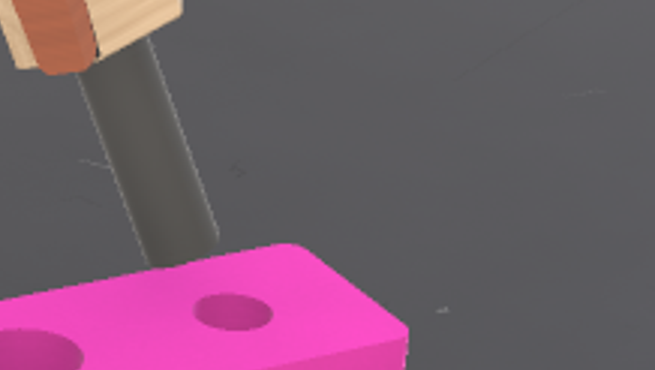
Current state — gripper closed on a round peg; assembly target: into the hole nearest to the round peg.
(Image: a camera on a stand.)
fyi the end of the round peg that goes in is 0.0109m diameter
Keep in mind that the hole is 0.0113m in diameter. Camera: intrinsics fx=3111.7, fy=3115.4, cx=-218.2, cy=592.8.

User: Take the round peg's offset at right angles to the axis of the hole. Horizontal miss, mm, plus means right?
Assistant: -8 mm
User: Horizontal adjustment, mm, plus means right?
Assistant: 8 mm
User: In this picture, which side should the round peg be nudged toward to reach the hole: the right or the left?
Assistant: It should be nudged toward the right.
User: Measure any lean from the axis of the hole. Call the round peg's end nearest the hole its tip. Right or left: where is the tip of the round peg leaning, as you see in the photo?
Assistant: right
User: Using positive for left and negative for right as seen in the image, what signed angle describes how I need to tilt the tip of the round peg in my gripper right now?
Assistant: 23°
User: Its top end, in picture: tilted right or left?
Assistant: left
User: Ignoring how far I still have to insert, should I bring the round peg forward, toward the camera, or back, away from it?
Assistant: I should bring it forward.
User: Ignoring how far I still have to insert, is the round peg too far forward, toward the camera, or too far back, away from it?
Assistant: It's too far back.
